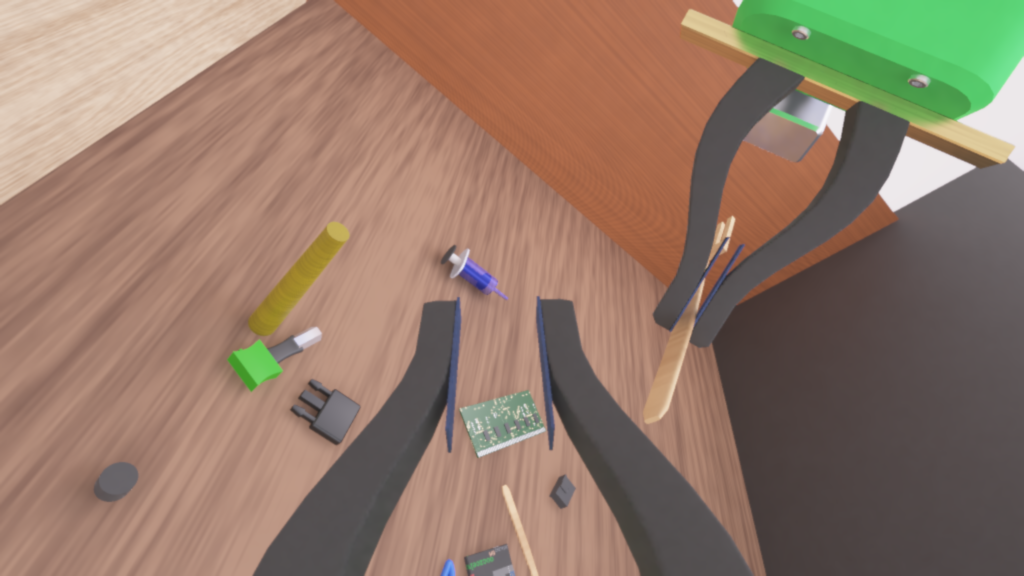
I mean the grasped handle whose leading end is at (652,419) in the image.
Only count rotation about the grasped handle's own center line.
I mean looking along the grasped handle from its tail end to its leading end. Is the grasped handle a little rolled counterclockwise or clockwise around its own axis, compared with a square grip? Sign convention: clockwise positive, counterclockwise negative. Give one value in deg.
-26

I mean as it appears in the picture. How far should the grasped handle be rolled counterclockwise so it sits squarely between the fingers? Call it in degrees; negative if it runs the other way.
26
